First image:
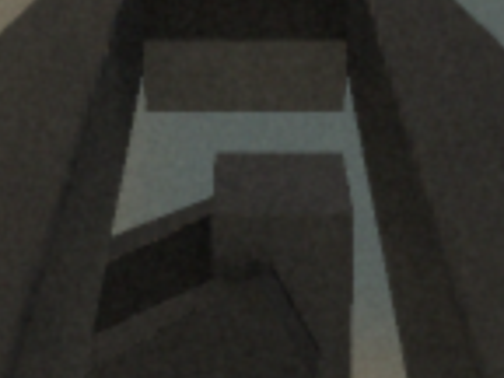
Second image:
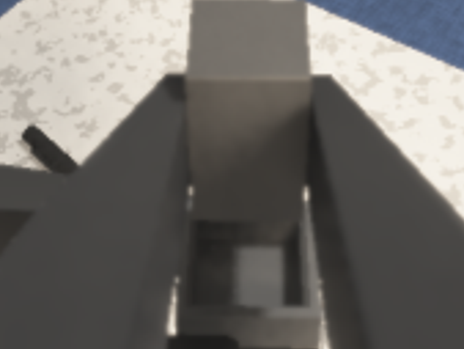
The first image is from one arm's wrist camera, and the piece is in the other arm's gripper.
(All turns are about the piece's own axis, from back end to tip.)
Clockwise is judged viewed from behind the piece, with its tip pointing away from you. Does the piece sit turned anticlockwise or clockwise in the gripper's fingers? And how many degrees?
0°
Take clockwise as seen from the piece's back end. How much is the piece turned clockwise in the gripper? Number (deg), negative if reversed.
0
